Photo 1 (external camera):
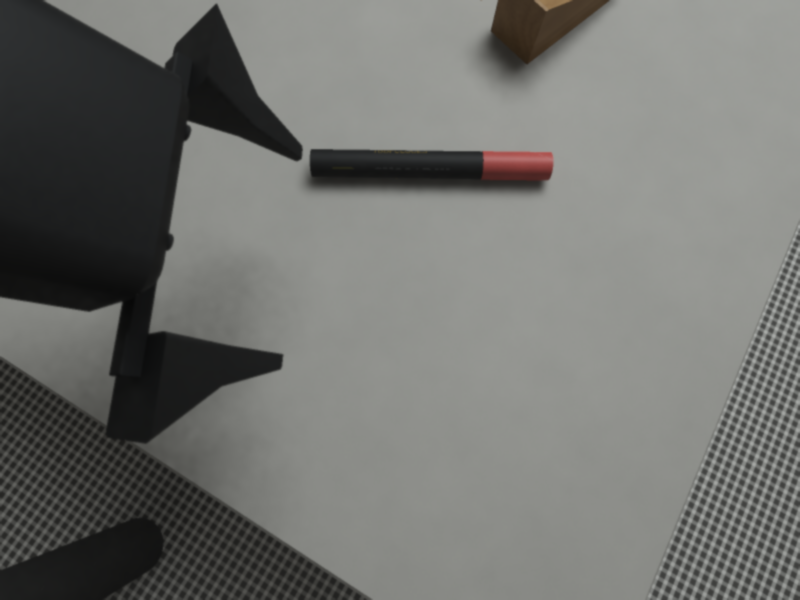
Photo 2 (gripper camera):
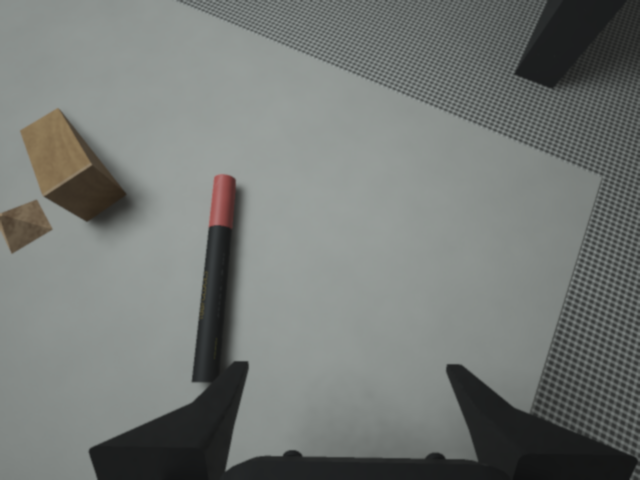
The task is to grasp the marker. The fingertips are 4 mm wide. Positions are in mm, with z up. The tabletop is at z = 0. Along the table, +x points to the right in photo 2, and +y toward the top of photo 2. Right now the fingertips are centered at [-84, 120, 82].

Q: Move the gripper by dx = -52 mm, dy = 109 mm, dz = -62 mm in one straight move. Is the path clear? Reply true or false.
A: true

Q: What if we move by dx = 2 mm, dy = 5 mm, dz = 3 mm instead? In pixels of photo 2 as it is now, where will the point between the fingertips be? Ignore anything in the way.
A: [353, 354]
